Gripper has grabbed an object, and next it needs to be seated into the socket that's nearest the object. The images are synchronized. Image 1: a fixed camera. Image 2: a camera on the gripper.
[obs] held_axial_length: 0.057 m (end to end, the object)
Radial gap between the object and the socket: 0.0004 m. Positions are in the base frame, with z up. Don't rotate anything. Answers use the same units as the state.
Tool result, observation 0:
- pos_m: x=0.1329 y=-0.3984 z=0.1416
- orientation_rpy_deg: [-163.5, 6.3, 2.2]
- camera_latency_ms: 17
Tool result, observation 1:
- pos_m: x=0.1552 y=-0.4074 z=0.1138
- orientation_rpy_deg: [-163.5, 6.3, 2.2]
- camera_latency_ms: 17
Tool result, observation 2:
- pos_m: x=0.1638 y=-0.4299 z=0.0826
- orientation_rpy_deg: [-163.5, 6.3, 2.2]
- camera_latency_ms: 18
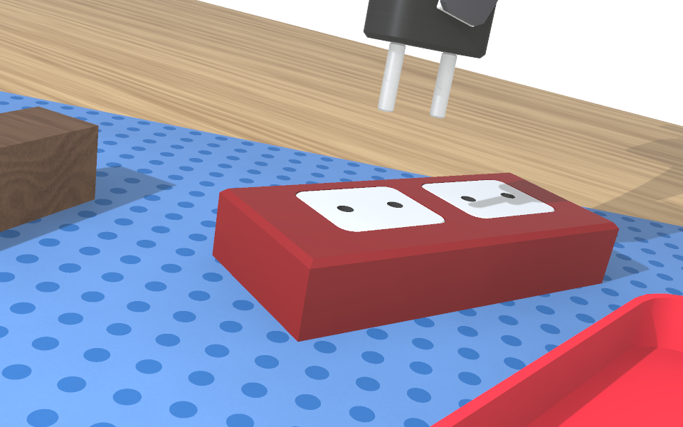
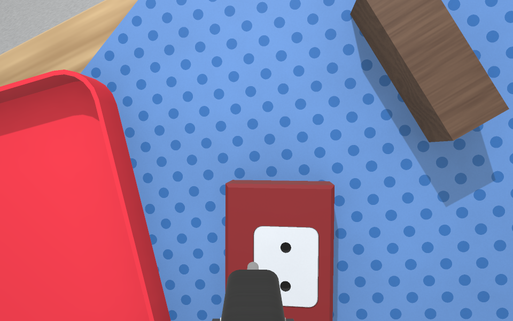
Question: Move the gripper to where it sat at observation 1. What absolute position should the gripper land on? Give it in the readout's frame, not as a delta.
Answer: x=0.1552 y=-0.4074 z=0.1138
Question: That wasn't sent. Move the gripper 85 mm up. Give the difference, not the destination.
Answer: x=0.0000 y=0.0000 z=0.0850
